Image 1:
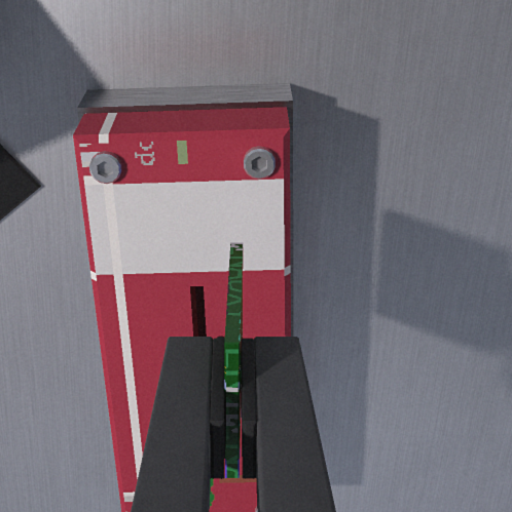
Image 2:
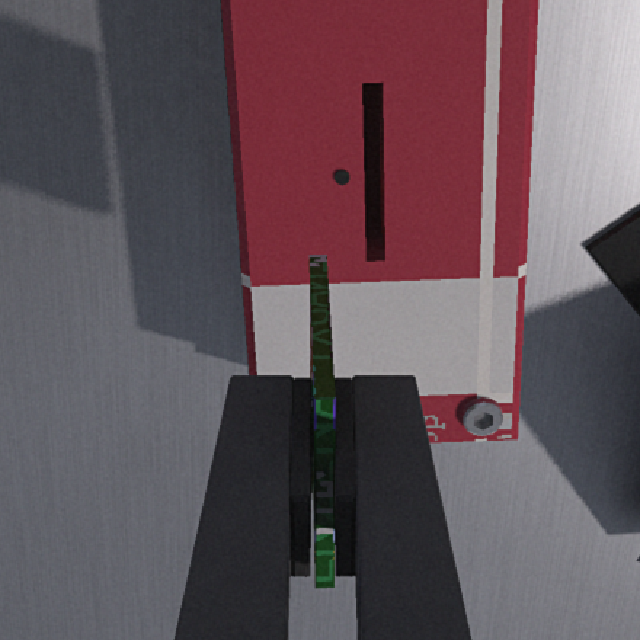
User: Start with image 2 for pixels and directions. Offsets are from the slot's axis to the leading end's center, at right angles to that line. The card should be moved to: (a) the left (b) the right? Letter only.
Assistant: b

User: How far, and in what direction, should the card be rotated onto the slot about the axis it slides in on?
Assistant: 2 degrees counterclockwise

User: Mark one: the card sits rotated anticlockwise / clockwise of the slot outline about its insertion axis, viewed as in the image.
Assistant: clockwise

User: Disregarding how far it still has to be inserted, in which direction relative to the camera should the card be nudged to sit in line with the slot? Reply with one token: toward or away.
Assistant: toward

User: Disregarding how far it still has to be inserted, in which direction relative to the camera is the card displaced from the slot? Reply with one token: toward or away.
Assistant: away

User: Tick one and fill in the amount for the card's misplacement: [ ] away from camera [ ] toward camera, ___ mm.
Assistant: Away from camera, 15.8 mm
